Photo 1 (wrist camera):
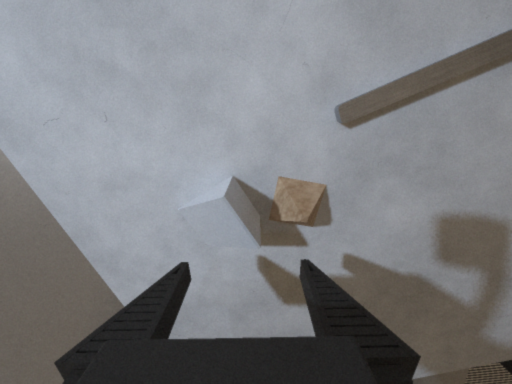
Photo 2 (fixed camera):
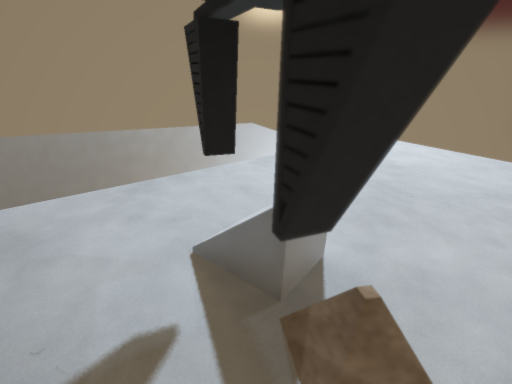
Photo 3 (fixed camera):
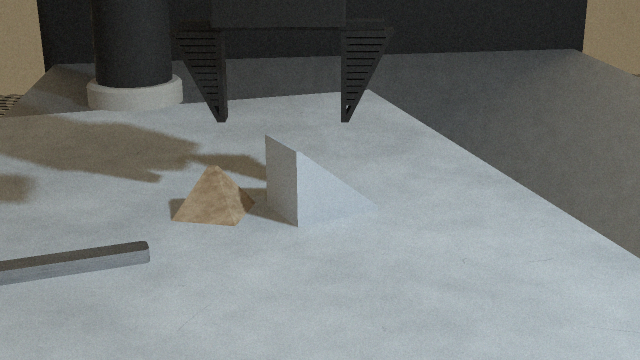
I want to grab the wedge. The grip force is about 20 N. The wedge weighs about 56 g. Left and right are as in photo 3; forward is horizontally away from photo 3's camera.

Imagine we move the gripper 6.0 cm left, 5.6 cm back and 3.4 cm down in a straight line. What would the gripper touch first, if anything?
The wedge
